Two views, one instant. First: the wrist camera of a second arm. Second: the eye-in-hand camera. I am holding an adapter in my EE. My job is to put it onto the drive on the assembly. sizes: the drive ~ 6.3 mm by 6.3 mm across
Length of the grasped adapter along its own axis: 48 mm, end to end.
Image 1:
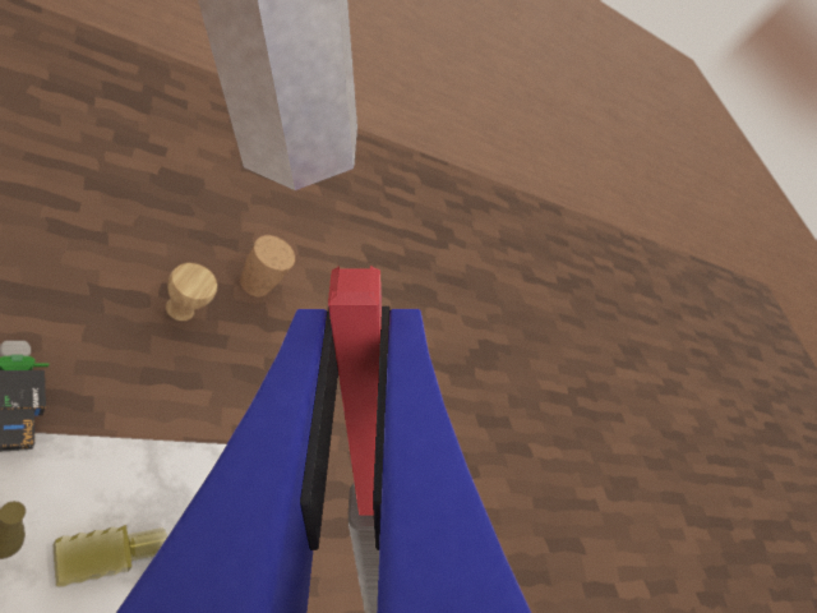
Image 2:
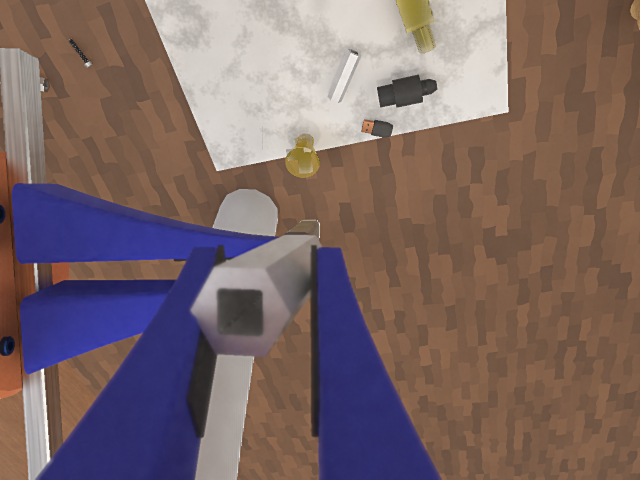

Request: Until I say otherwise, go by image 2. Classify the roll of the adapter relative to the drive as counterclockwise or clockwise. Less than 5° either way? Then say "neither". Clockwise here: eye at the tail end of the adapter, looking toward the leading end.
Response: neither
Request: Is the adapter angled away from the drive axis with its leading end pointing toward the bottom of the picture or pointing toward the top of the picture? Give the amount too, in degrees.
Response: 0°
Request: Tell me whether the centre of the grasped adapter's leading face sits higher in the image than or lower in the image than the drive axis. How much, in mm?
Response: higher, 5.8 mm
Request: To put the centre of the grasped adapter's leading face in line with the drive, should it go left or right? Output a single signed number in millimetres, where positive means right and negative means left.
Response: -8.7
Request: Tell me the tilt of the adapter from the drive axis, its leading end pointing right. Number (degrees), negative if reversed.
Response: 5
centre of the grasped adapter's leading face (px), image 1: (302, 148)
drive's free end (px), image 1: (354, 280)
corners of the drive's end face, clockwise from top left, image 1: (334, 265), (375, 265), (374, 295), (331, 295)
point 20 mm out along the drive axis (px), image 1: (341, 145)
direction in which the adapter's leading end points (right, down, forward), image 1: [0.00, 0.58, 0.82]
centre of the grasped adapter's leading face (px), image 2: (300, 261)
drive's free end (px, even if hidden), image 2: (272, 275)
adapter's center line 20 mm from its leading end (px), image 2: (282, 276)
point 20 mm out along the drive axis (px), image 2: (259, 291)
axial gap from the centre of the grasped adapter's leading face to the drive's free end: 13.4 mm
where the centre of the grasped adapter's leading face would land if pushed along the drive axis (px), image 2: (305, 254)
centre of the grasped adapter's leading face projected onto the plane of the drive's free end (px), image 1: (315, 232)
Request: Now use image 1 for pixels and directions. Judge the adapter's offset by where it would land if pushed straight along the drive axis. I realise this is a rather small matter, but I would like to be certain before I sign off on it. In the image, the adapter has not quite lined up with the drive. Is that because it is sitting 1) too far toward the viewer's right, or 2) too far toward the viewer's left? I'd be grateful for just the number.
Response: 2
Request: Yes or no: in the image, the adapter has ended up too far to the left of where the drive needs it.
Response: Yes
